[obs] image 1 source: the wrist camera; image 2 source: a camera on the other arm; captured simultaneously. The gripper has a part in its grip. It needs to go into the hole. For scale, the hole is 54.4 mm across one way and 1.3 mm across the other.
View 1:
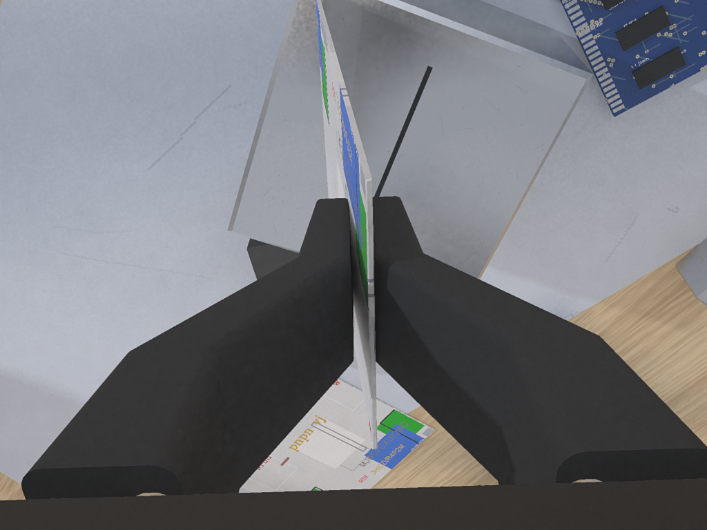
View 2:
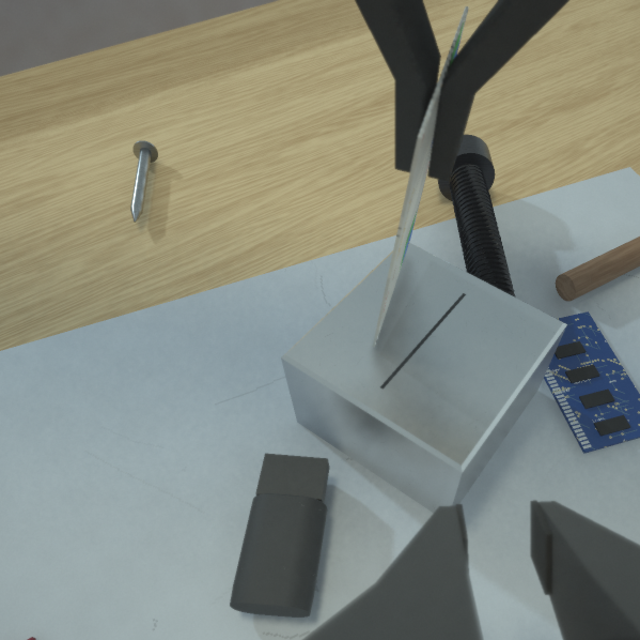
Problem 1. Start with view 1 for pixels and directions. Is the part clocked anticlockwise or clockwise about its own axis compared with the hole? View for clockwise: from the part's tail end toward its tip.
Anticlockwise
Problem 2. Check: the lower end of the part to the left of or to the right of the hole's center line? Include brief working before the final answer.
Tip at [324, 106], hole at [390, 162]
Gap along the axis ≈ 3.2 mm
Pushed straight in, it lands at [325, 102]
Its miss has a component of 69.5 px to the left
Scale that way ≈ 3.81 px/mm
Offset = 69.5 / 3.81 = 18.2 mm
Answer: Left
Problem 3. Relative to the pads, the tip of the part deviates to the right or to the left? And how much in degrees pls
6° left
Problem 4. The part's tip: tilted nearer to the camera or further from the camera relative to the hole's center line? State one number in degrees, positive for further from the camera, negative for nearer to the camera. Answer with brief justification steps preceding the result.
Tip at [324, 106]
50 mm back along its center line: [346, 211]
If it were straight, that would be at [306, 197]
The difference has a component of 12.6 px further from the camera
At about 4.63 px/mm, that's 12.6 / 4.63 = 2.7 mm
Its tail end leans asin(2.7 / 50) = 3° that way, so its tip points nearer to the camera
Answer: -3
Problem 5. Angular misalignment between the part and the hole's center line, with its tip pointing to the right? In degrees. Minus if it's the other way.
-9
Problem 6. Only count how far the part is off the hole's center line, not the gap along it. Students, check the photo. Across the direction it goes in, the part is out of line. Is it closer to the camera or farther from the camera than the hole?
Closer
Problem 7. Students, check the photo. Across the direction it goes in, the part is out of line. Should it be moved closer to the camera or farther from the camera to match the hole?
Farther
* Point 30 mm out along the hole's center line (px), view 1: [392, 215]
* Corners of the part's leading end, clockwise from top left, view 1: [315, 1], [319, 1], [331, 194], [328, 194]
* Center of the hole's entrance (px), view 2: [425, 338]
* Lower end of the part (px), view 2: [392, 289]
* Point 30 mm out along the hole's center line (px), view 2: [432, 278]
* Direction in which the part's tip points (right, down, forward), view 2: [-0.18, 0.42, 0.89]
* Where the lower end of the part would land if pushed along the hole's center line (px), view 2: [392, 295]
